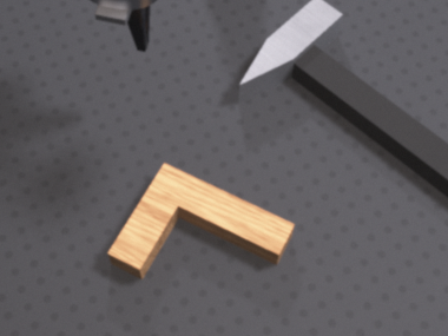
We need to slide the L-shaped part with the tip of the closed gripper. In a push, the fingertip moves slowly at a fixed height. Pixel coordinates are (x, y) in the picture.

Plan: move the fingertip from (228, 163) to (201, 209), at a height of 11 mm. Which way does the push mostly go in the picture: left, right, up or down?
down

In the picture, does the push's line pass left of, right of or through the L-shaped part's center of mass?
Through it

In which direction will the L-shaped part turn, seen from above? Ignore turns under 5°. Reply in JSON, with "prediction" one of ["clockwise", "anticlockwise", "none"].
{"prediction": "none"}
